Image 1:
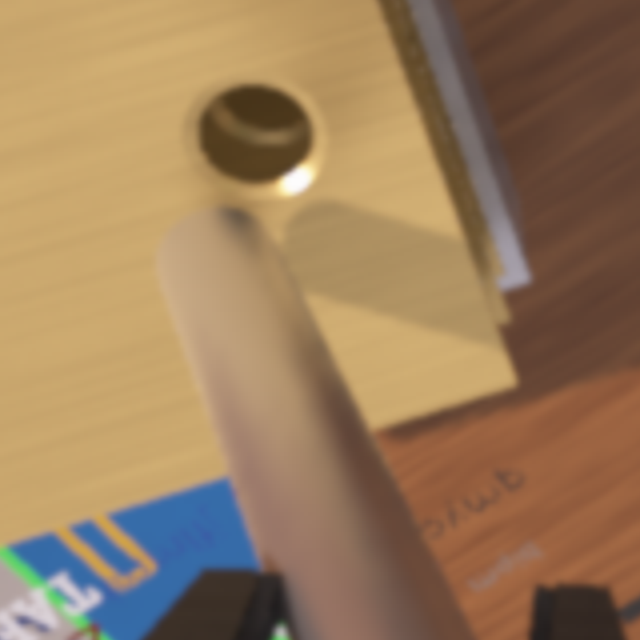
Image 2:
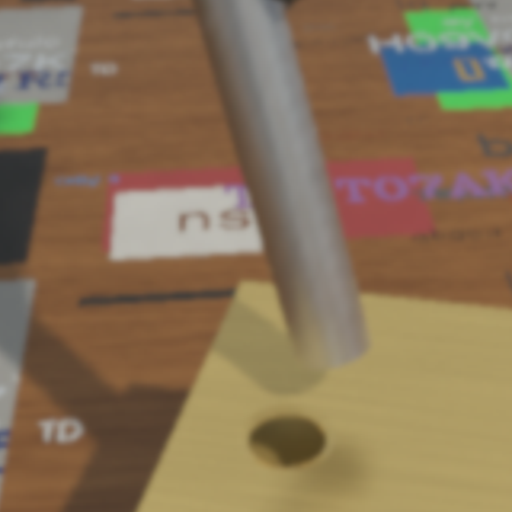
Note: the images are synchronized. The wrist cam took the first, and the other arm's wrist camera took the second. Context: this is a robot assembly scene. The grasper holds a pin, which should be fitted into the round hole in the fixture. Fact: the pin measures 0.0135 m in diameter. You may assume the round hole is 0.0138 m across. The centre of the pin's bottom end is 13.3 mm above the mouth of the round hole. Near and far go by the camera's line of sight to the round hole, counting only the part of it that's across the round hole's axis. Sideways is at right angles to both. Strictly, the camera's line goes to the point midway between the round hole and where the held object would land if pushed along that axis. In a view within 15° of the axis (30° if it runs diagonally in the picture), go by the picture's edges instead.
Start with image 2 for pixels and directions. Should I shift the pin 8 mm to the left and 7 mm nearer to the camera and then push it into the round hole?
Not yet. Tilt the pin's back end 13 degrees to the right and 10 degrees nearer to the camera, pivoting on its tip. Then make that move, and guide it straight in.
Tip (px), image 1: (216, 258)
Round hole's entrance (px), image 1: (255, 137)
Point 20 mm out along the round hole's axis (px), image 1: (238, 204)
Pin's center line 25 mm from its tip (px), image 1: (261, 362)
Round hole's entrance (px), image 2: (287, 436)
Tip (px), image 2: (333, 349)
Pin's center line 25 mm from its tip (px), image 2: (296, 217)
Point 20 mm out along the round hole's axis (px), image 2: (284, 342)
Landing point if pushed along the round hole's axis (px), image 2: (333, 410)
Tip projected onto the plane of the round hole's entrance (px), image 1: (229, 211)
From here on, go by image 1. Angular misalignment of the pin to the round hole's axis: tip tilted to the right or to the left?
Left
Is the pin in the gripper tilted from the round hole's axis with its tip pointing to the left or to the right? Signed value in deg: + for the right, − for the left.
-16
